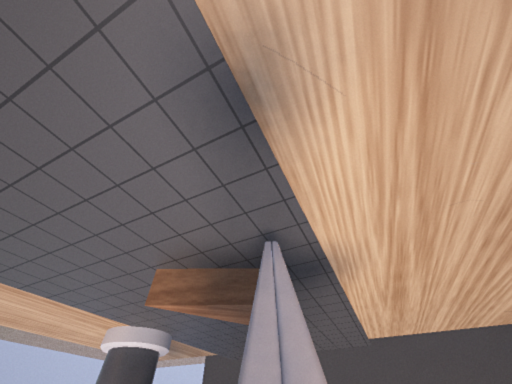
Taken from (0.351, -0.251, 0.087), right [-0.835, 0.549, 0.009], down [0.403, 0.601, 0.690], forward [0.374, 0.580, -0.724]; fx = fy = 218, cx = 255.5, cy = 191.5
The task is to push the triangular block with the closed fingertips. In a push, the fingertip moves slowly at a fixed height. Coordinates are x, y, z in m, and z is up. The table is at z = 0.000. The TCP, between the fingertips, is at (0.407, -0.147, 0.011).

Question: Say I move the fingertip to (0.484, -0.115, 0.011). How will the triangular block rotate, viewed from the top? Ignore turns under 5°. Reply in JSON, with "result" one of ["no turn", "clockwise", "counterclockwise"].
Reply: {"result": "counterclockwise"}

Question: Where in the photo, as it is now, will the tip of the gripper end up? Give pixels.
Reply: (211, 290)

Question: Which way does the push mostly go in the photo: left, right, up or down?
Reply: left

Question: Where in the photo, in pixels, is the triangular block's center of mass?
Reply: (225, 294)

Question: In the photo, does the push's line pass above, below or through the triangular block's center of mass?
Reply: Above it

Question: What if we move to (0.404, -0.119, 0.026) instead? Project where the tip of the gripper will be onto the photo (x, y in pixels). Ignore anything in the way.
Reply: (297, 282)

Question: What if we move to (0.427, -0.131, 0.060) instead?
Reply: (259, 346)

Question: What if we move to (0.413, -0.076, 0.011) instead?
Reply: (308, 286)
